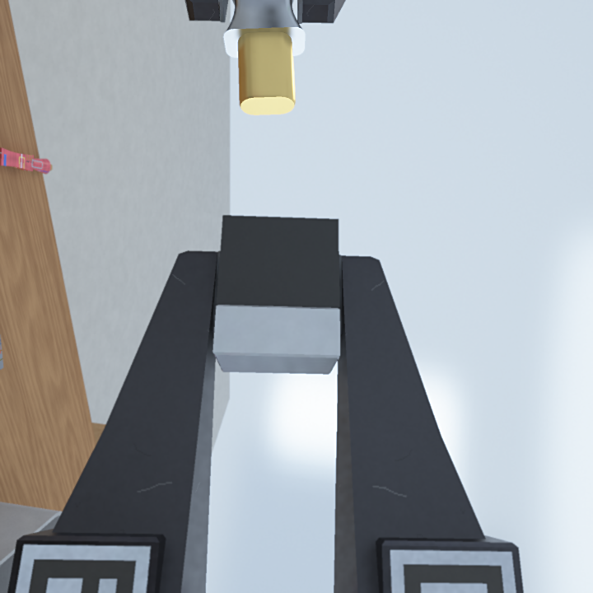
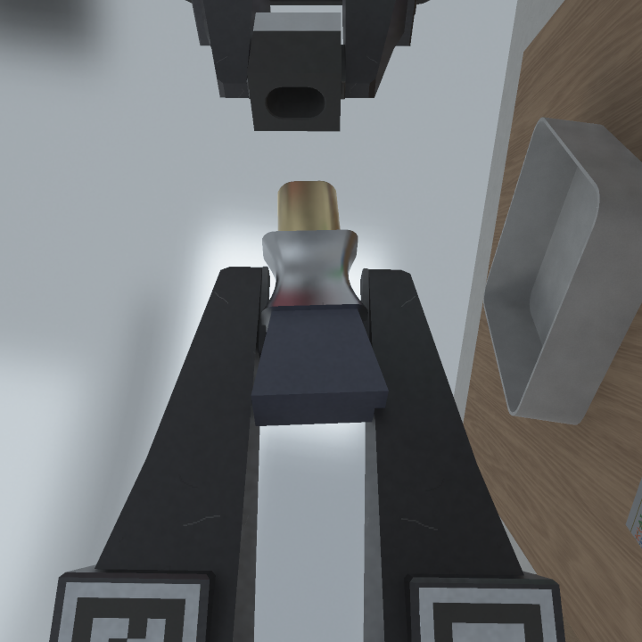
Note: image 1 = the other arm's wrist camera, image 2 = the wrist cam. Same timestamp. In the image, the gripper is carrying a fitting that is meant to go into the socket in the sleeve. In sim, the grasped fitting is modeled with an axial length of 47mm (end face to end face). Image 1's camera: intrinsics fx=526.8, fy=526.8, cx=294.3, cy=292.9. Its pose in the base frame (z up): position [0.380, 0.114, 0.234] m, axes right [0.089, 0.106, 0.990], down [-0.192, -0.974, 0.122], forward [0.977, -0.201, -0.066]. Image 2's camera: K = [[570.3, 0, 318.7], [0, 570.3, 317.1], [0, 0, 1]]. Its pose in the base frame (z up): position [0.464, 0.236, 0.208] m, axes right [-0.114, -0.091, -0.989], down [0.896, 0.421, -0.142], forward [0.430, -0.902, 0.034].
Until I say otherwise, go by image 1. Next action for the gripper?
Tilt the fitting's tail end 4 deg right and 5 deg away from the camera, pivoting on its tip. Move the fitting 3 mm right. Then slide it straight in.

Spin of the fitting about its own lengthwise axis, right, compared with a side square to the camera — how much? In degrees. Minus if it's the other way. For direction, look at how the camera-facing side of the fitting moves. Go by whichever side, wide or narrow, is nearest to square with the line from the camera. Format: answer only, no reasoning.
-1
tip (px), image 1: (267, 106)
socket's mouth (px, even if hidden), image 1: (280, 235)
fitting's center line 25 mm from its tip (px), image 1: (263, 2)
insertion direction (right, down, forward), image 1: [-0.02, 0.94, -0.33]
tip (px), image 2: (306, 193)
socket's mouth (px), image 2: (295, 103)
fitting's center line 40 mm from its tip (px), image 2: (317, 369)
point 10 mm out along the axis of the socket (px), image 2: (293, 133)
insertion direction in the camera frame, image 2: [0.02, -0.83, 0.55]
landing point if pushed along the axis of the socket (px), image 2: (310, 101)
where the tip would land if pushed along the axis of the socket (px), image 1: (262, 233)

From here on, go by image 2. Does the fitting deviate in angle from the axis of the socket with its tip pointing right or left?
left

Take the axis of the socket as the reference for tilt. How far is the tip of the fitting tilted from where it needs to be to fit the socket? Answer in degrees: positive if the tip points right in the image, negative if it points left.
-4°
